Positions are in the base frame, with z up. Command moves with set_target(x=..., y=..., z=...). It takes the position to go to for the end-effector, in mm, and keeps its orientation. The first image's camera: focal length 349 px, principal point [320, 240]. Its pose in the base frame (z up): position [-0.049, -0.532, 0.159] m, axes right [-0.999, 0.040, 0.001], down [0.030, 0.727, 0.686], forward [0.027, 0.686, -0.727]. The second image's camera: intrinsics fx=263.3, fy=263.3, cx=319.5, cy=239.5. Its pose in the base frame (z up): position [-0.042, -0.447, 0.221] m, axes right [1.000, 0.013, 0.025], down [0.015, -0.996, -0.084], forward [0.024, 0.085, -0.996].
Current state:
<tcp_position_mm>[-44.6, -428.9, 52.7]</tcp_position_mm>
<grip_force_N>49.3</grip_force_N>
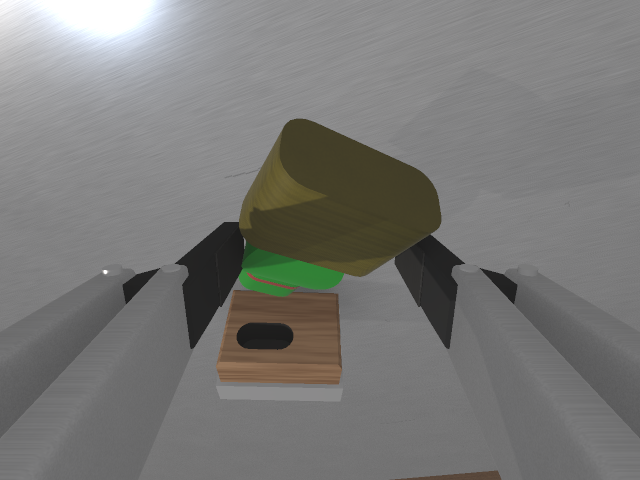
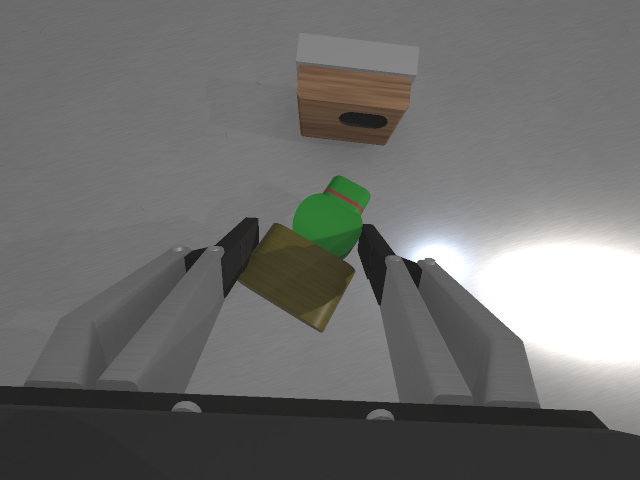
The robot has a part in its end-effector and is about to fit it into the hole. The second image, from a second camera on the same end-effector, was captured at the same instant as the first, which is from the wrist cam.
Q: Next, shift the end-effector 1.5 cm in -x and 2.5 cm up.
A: set_target(x=-59.6, y=-428.9, z=77.7)
